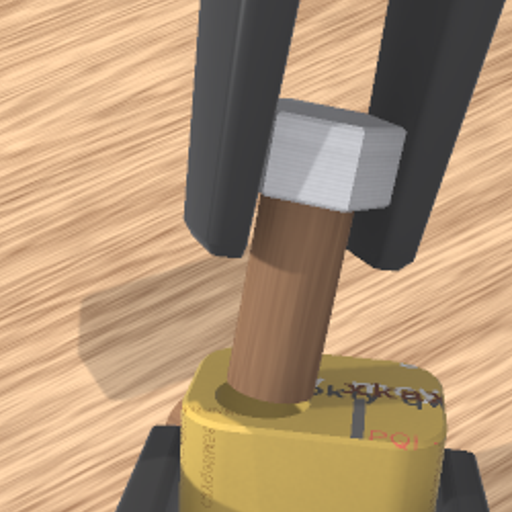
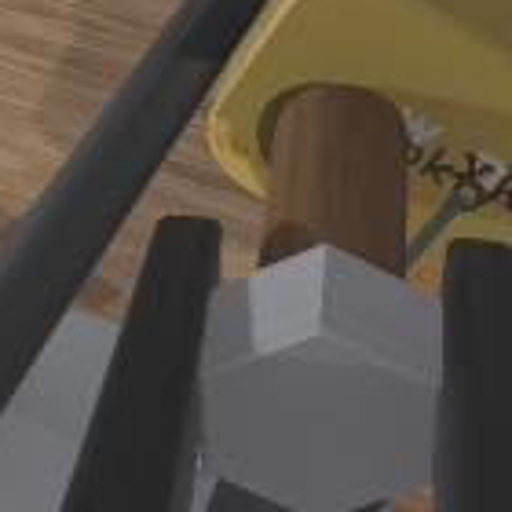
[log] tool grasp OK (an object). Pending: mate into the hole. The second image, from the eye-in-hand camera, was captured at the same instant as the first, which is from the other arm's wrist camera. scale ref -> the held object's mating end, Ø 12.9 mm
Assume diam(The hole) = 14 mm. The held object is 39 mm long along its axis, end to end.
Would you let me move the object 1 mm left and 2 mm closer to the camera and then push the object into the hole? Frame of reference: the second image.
No. That move goes the wrong way. Tilt the object's back end 7.4° left, pivoting on its leading end. Shift the object 1 mm left and 2 mm farther from the camera. Then push it straight in.
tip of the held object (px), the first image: (270, 385)
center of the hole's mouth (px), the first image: (263, 396)
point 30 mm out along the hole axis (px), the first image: (276, 190)
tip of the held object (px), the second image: (341, 138)
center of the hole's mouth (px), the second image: (326, 142)
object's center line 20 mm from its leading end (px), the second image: (331, 273)
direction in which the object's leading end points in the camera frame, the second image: [0.08, -0.59, 0.80]
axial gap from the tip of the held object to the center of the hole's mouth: 1 mm
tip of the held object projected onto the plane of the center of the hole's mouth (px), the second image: (343, 132)
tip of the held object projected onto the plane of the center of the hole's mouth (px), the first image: (269, 391)
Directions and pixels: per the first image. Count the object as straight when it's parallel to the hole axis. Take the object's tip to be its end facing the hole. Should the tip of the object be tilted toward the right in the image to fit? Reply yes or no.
yes
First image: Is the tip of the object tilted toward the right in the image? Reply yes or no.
no
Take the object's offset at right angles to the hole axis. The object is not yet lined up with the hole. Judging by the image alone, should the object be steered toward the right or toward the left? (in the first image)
Toward the left
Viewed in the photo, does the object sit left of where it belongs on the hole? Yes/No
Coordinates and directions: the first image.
No
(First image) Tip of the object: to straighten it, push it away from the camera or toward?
Away
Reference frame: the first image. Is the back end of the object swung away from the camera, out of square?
Yes
